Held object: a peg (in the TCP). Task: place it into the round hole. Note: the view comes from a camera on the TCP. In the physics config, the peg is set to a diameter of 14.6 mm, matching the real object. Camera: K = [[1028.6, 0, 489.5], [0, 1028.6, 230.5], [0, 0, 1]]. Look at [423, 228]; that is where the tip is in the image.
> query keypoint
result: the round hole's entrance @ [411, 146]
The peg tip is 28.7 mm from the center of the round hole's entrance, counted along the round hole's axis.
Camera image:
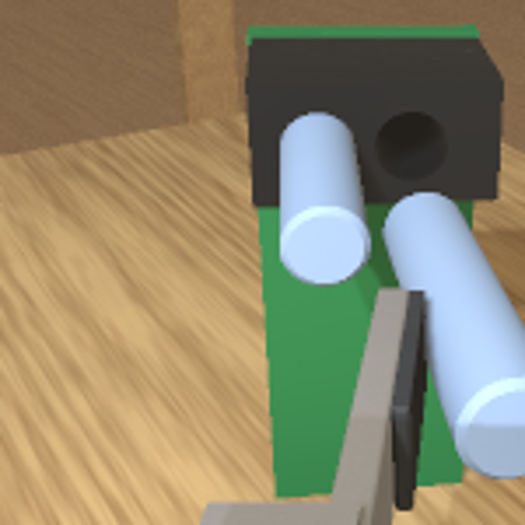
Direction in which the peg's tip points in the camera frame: [-0.23, -0.38, 0.90]
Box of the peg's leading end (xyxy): [389, 196, 456, 260]
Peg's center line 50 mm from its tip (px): [485, 368]
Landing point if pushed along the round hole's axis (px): [406, 167]

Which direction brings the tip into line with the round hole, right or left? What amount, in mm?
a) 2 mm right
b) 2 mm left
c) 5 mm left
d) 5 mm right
a

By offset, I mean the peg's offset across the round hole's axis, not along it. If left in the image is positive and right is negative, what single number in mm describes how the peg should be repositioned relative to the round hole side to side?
-2 mm

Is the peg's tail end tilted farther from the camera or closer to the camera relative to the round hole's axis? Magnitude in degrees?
Closer, 3°

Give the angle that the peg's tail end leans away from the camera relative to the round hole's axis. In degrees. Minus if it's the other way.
-3

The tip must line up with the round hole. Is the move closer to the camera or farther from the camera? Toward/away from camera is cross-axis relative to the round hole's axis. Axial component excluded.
Closer

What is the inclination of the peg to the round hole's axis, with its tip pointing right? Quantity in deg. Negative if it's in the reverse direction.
-4
